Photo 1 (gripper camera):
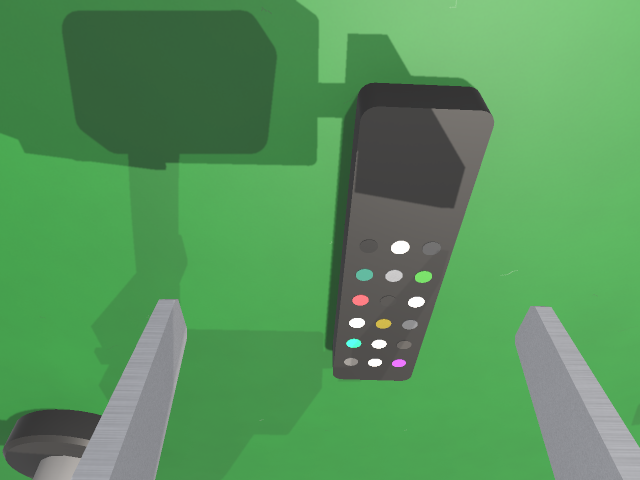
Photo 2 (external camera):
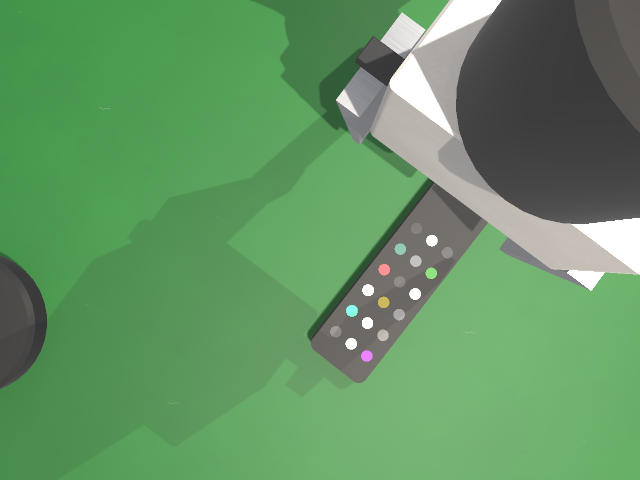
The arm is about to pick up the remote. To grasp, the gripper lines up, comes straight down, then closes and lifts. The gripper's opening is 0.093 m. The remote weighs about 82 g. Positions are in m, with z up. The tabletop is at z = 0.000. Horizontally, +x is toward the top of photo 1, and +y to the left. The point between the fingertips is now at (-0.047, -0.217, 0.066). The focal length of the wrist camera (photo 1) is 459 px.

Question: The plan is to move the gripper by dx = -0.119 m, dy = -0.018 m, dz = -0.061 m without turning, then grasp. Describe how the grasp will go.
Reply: It's held firmly, and lifts cleanly.

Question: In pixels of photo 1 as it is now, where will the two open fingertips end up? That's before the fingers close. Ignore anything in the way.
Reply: (285, 360) and (455, 363)

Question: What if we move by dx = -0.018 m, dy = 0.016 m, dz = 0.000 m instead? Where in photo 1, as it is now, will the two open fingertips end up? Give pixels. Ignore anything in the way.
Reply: (142, 353) and (452, 358)

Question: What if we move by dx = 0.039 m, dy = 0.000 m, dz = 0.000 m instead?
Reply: (146, 203) and (576, 212)
